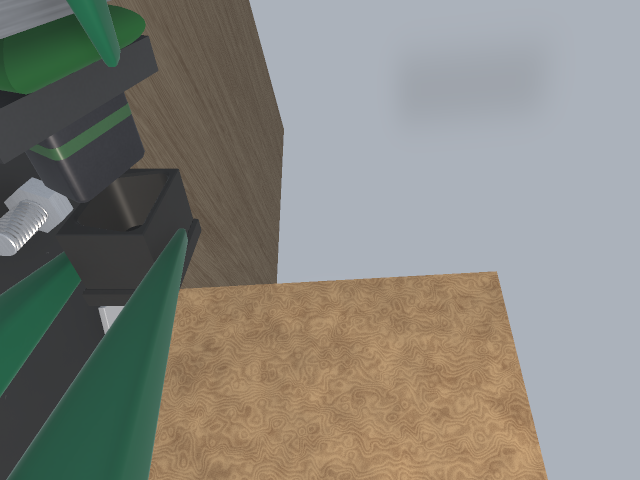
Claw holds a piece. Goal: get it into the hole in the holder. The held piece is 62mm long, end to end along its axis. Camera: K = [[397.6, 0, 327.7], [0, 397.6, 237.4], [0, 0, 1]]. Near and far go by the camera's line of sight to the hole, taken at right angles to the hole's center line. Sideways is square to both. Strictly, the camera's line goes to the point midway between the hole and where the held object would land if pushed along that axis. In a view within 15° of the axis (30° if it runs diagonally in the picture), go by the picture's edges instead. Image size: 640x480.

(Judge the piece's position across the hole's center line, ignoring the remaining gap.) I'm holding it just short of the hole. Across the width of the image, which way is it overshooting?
To the left.
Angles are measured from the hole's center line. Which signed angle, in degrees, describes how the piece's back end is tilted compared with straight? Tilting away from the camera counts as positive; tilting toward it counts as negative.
-2°
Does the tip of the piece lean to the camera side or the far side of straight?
It leans to the far side, by 2°.
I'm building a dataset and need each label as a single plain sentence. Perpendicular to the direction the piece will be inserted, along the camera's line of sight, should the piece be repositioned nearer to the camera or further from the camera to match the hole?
It should be repositioned nearer to the camera.
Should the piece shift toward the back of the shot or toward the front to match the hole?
Toward the front
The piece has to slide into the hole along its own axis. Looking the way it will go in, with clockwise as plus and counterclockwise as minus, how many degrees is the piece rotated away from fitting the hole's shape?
+18°
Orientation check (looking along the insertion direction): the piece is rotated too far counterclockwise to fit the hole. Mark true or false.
False
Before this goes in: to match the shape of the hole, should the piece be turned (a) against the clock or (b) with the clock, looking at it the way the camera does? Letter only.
a
